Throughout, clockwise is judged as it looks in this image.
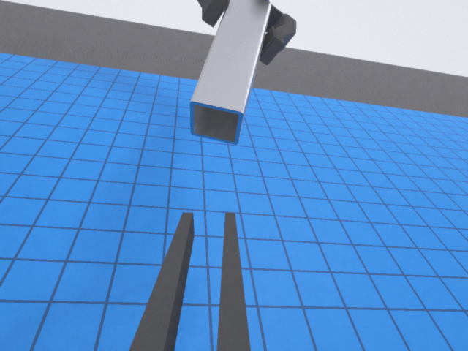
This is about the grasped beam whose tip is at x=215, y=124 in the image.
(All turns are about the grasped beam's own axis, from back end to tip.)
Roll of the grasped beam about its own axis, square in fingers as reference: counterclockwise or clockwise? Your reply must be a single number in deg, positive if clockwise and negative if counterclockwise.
-28
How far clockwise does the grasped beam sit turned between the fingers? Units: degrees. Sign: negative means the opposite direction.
-28
